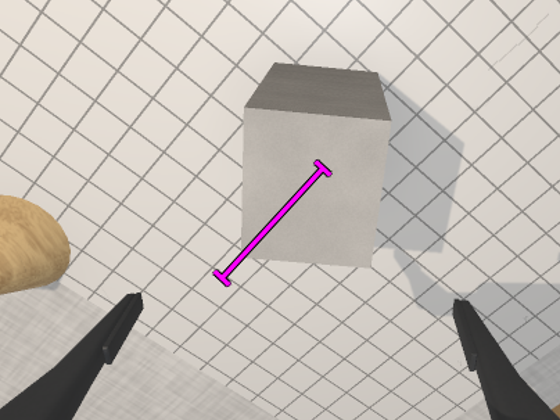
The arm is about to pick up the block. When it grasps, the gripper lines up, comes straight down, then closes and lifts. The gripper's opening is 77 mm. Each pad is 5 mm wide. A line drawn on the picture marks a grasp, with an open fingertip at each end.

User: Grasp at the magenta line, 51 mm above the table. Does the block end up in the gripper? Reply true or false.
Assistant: false
